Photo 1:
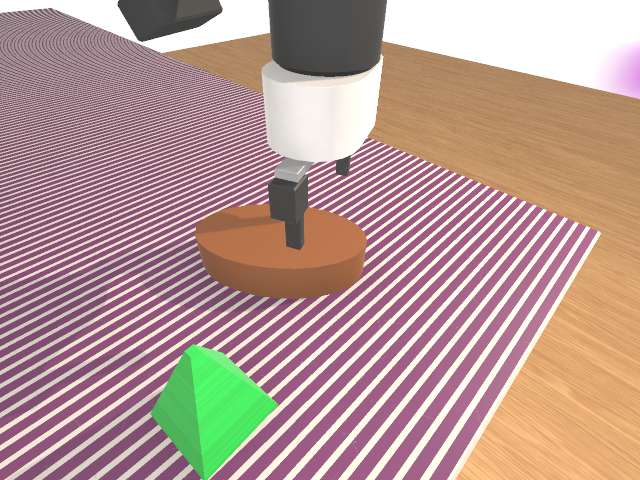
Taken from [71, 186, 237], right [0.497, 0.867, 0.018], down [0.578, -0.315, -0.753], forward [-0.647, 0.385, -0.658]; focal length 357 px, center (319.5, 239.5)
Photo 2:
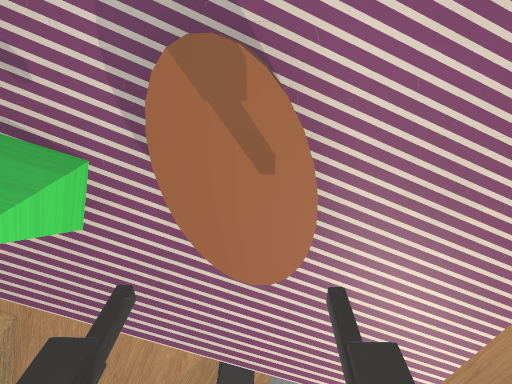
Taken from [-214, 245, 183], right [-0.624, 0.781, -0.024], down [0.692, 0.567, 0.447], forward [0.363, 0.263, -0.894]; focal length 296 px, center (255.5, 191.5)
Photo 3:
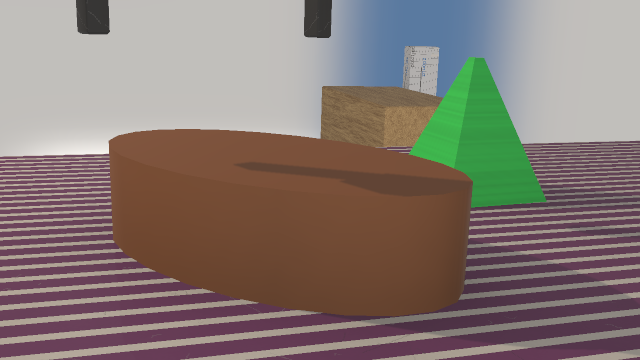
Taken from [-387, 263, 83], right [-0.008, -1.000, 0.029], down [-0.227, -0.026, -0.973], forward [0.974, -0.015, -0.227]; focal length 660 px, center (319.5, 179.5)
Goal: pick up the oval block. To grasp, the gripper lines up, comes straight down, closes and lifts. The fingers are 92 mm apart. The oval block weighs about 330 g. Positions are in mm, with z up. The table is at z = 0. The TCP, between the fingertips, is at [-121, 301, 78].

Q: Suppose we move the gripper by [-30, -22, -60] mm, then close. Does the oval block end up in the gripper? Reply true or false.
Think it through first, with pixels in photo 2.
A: Open fingertips: [164, 172] and [316, 173]
Their height above the table: 18 mm
Way in: clear.
The fingers overlap it by 19 mm from their tips.
Width at the pads: 88 mm
Once gripped, the pads press on it about 10° from head-on.
Weight: about 330 g
Center of mass: [239, 171], 1 mm horizontally from the middle of where it's gripped
The pads can hold that.
Answer: true

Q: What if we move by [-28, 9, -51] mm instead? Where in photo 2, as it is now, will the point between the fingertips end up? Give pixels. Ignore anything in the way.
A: [277, 210]

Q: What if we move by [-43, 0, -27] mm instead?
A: [285, 205]

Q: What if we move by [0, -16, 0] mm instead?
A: [202, 276]

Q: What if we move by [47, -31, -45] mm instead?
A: [156, 259]
